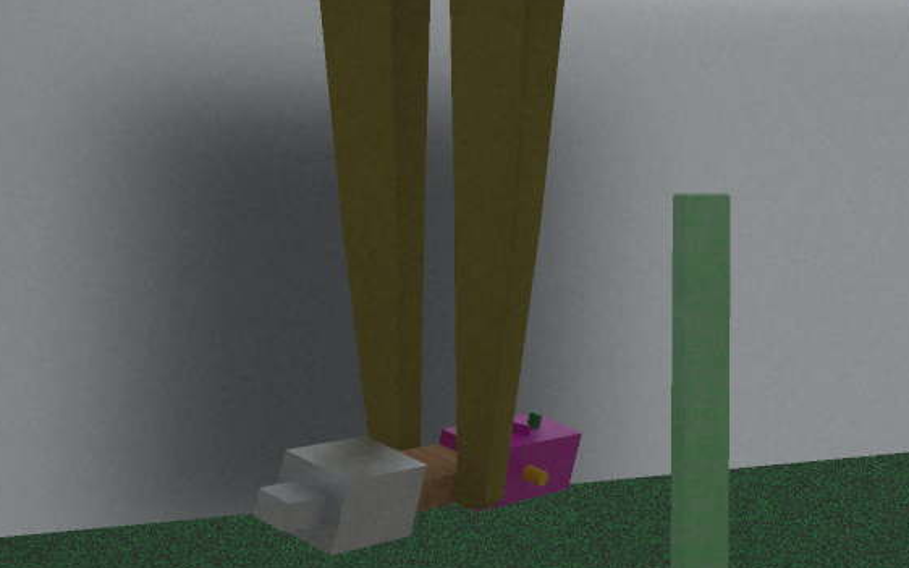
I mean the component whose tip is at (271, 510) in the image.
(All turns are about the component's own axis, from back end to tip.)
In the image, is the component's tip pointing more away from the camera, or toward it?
Toward

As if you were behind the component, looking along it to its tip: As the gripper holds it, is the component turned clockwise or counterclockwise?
Counterclockwise

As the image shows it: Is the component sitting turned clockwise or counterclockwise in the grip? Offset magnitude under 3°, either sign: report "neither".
Clockwise
